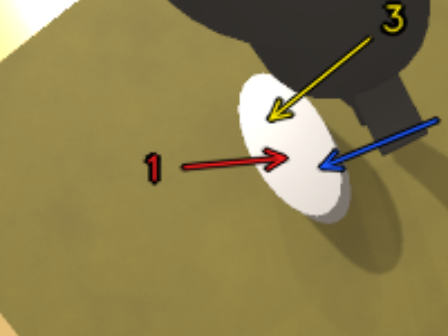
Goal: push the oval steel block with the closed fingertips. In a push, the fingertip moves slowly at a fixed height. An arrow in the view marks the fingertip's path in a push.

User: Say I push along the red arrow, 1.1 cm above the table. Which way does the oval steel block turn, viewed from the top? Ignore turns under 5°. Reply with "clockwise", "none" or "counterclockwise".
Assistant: none
